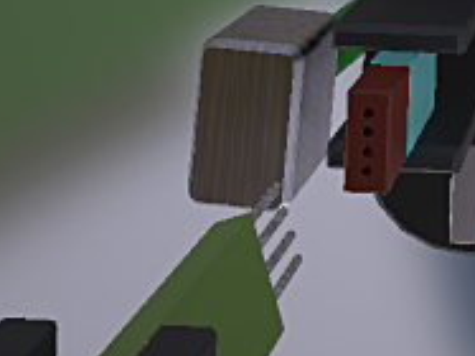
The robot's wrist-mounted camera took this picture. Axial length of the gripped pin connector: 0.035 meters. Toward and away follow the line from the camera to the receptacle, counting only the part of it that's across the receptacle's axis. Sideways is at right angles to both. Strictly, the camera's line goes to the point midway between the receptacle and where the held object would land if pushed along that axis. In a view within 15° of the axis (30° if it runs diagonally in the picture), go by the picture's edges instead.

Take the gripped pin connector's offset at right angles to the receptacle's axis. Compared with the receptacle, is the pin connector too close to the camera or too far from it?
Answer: Too close
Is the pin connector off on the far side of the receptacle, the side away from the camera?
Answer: No
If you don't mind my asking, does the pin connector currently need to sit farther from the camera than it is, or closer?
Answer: farther
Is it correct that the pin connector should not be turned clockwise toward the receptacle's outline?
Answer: No
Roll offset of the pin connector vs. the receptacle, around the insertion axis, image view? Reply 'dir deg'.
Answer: ccw 19
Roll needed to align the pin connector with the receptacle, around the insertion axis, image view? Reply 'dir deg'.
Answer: cw 19
